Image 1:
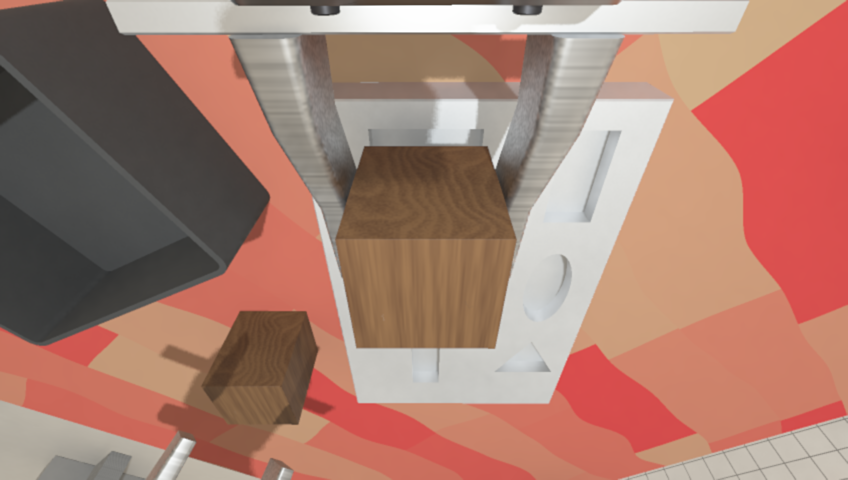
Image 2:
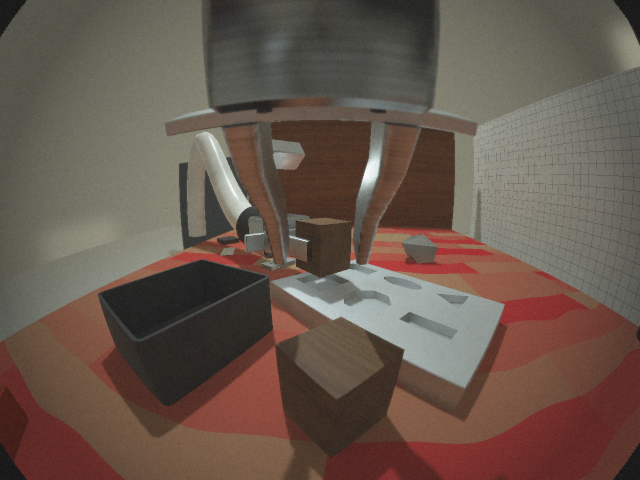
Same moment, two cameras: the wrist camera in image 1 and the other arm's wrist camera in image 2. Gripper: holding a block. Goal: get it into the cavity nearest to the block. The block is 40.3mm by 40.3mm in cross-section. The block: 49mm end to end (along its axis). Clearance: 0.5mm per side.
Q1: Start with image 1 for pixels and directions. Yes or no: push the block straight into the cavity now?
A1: Yes. It's lined up and straight, so slide it straight in.
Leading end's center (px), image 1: x=425, y=198
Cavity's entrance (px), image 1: x=425, y=180
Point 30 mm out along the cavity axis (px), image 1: x=425, y=225
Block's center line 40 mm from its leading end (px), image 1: x=425, y=276
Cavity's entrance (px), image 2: x=322, y=280
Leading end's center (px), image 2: x=322, y=267
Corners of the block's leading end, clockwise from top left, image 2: x=295, y=266, x=324, y=259, x=350, y=268, x=320, y=277
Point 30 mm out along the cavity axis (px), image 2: x=323, y=252
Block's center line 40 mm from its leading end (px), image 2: x=323, y=230
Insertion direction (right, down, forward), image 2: [-0.01, 0.98, 0.21]
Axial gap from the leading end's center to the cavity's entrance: 13.8 mm
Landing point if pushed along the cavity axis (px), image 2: x=322, y=280
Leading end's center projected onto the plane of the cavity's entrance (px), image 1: x=425, y=179
